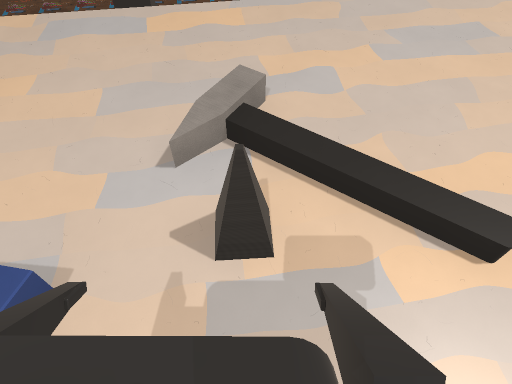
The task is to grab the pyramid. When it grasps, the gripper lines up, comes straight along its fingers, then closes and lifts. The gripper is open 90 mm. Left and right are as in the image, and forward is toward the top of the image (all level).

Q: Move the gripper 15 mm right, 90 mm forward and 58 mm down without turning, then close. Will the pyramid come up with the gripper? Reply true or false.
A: true

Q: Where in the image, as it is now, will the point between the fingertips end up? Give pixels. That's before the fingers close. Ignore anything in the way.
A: [245, 194]

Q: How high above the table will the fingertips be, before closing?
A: 42 mm
